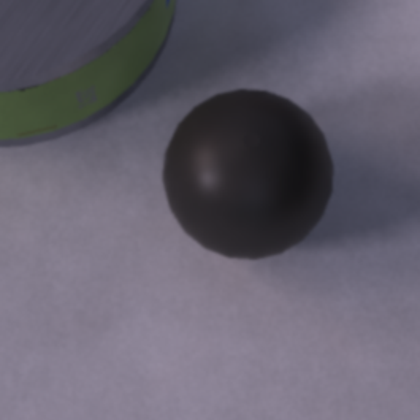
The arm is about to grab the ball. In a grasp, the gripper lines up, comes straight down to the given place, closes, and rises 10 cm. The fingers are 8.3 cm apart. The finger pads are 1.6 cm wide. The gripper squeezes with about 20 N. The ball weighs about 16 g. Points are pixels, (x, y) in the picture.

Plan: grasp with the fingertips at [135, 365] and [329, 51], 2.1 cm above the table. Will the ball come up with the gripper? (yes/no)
yes
